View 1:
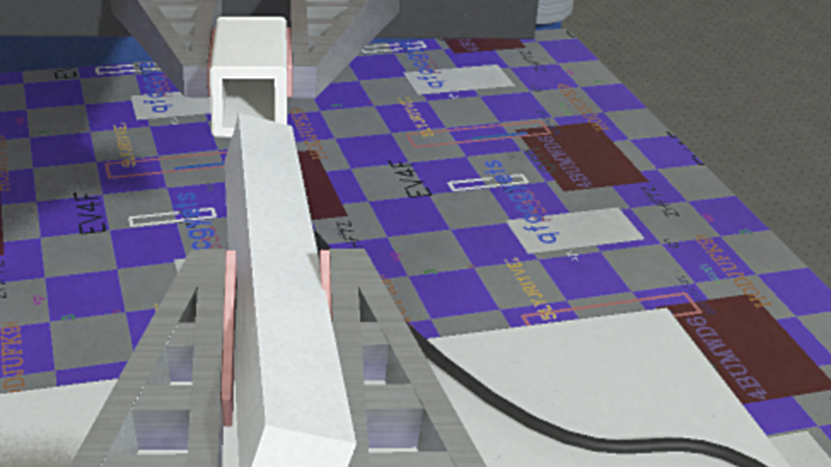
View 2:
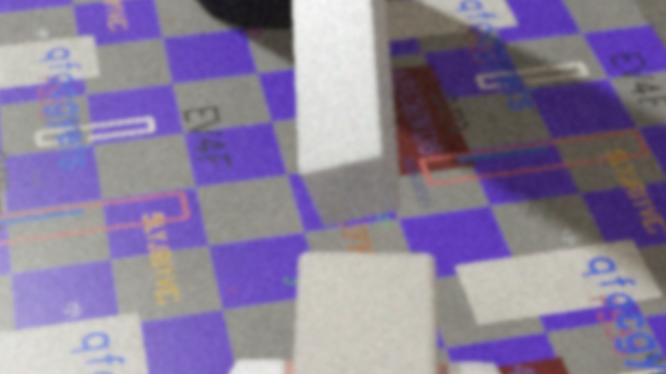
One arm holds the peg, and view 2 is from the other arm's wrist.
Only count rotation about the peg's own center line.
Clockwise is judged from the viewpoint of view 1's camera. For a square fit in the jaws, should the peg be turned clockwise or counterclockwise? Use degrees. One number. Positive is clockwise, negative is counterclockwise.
-16
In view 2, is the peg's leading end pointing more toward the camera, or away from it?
toward
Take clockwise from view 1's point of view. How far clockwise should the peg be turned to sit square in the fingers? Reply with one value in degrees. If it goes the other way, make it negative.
-16
